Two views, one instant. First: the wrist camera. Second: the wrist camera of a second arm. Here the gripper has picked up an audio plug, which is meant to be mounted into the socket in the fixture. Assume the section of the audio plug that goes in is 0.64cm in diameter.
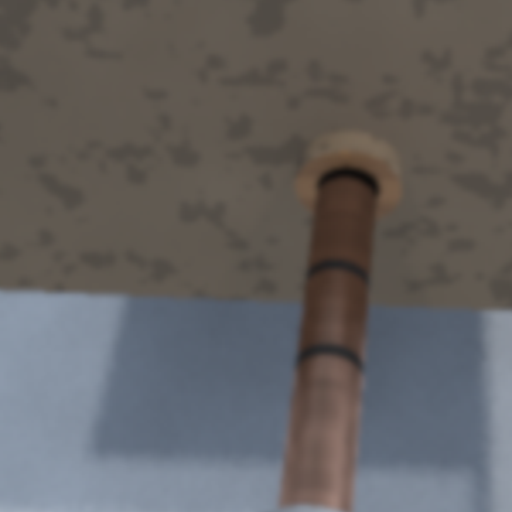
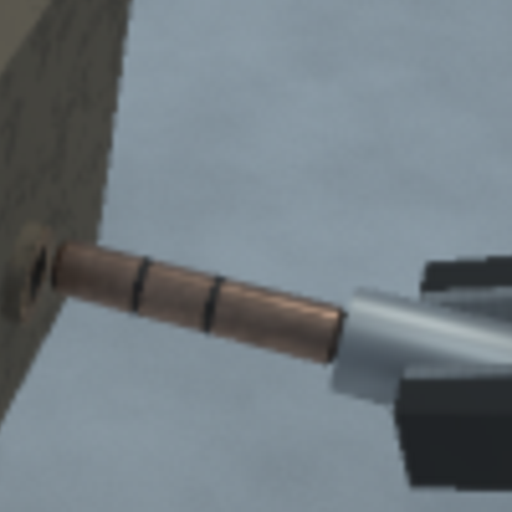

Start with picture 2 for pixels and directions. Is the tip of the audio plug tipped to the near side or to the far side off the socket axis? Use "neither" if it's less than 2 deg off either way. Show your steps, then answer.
If it were straight, the audio plug would be seen about 80° from end-on
It's seen about 79° from end-on
Its rear end leans 80 - 79 = 1° to the near side, so its tip points to the far side
Answer: neither
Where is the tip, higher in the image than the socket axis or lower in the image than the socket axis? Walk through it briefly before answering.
Tip at (56,264), socket at (37,275)
Gap along the axis ≈ 2.0 mm
Pushed straight in, it lands at (38,260)
Its miss has a component of 15.8 px toward the top of the picture
Scale that way ≈ 9.1 px/mm
Offset = 15.8 / 9.1 = 1.7 mm
Answer: higher
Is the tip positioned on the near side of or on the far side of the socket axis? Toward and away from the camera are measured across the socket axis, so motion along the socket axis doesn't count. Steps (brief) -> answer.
Picture 2: tip at (56,264), socket at (37,275)
Picture 1: tip at (346,192), socket at (348,188)
Let g be the gap along the axis, d the offset away from picture 2's camera, and s the offset downward in picture 2
s ≈ -1.7 mm
In picture 2 it looks 1.7 mm out along the axis: 0.98 g + 0.19 d = 1.7
In picture 1 it looks -0.1 mm across the axis (right is positive): 0.84 d - 0.54 s = -0.1
Solving: g = 2.0 mm, d = -1.2 mm
Answer: near side
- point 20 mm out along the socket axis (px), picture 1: (331,400)
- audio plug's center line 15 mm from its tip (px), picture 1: (331,348)
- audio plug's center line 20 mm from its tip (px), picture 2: (243,312)
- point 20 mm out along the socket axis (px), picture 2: (221,323)
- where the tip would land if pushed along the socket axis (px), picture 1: (348,174)
